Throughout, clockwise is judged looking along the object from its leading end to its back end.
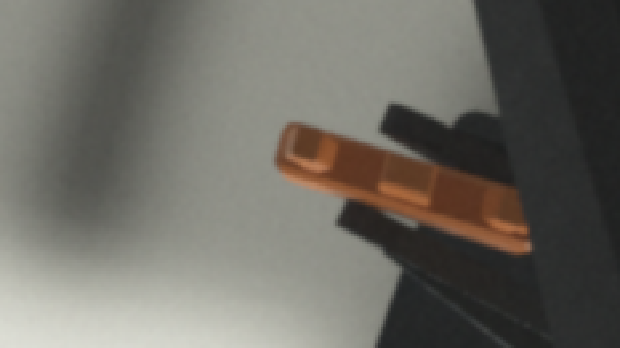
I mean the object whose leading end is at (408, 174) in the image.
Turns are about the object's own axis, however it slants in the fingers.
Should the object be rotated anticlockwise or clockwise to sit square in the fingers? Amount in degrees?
9° clockwise
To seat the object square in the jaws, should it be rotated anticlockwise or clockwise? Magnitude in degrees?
9° clockwise
